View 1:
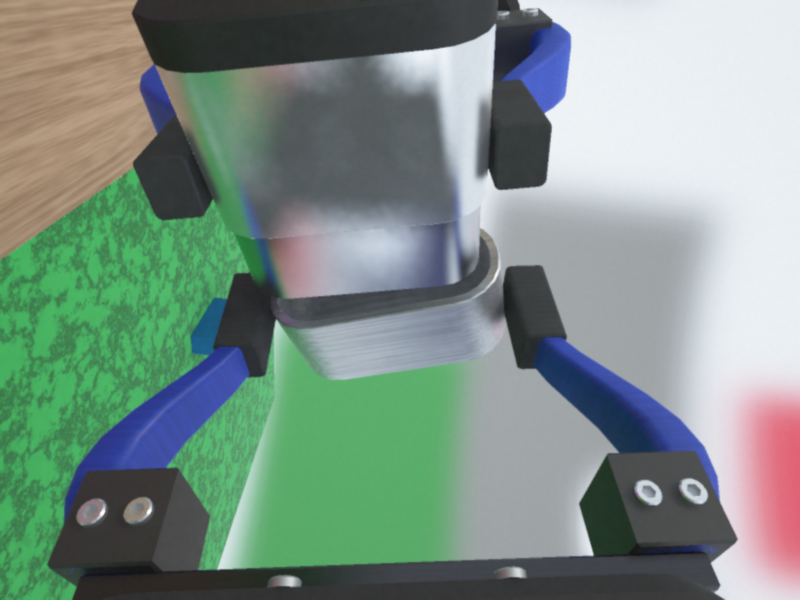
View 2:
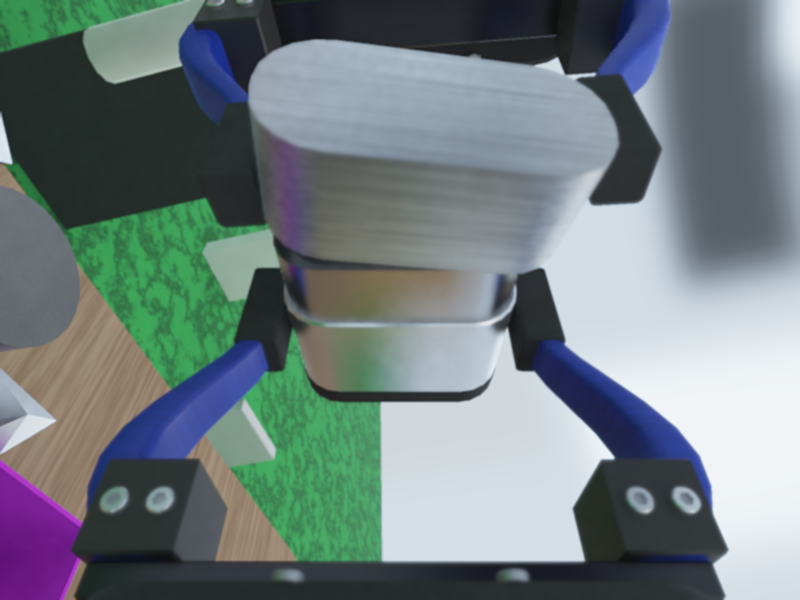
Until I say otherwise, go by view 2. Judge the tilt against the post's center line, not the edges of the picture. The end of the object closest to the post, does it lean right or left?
It leans left.
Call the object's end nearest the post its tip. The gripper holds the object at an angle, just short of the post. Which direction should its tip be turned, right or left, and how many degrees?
Right, 8 degrees
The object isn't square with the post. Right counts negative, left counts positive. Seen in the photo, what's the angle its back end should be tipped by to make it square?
8°
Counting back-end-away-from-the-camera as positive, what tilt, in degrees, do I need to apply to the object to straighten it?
4 degrees
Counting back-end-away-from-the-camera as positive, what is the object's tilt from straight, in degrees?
-4 degrees
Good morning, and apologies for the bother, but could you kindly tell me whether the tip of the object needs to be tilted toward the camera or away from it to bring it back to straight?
Toward
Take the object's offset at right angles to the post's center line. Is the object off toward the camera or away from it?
toward
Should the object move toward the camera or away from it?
away
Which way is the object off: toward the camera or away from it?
Toward the camera, 2 mm.
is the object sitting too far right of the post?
yes
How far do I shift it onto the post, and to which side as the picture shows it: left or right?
3 mm to the left
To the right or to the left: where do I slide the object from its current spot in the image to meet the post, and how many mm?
To the left, 3 mm
